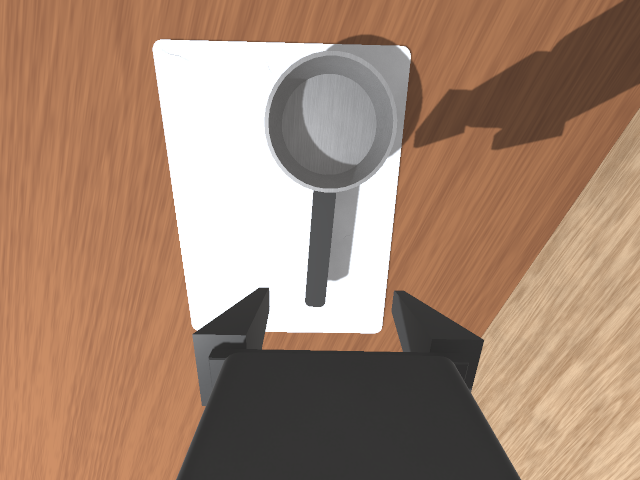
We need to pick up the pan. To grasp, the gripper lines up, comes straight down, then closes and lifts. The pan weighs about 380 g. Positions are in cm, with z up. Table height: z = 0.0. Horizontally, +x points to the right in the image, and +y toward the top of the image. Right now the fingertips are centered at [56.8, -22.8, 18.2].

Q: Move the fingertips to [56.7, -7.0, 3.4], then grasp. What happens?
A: A finger catches its edge, and pushes it aside.

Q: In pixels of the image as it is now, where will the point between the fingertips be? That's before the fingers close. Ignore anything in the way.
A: [324, 45]

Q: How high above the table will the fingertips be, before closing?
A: 3.4 cm

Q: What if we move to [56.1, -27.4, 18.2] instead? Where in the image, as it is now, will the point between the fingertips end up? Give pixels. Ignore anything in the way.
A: [319, 364]

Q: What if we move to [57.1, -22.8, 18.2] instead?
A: [336, 299]

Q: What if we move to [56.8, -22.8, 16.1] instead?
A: [329, 282]

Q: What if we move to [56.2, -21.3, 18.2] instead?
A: [321, 276]
